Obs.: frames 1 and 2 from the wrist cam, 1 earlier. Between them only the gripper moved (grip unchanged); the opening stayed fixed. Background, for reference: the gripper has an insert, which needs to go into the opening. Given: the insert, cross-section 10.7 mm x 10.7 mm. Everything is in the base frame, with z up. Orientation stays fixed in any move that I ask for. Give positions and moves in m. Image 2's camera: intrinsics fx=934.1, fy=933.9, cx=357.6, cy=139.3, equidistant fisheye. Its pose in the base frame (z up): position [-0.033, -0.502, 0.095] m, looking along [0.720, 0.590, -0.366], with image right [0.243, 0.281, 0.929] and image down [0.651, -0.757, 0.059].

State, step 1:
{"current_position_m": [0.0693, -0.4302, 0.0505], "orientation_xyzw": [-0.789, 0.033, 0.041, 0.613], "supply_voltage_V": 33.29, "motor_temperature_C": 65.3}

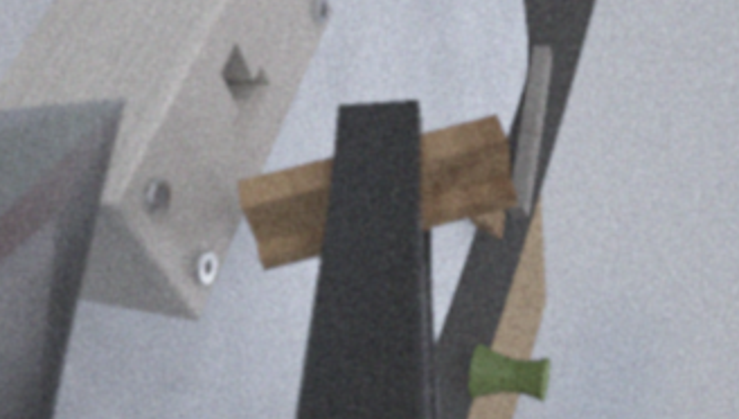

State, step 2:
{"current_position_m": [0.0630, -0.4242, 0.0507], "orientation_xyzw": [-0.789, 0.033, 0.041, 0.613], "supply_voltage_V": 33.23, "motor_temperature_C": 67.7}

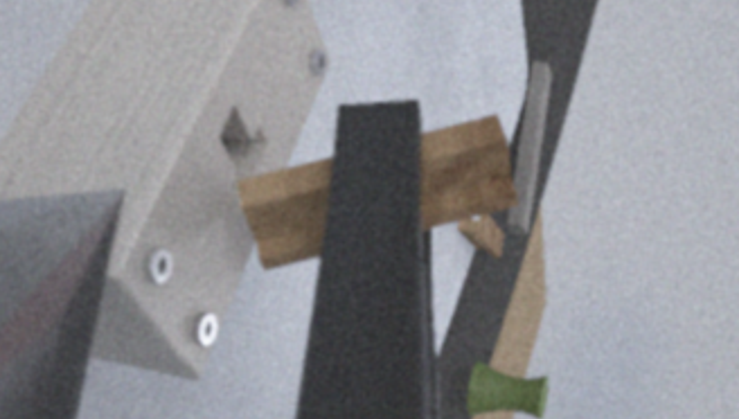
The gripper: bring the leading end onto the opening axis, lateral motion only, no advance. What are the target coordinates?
[0.0604, -0.4140, 0.0507]
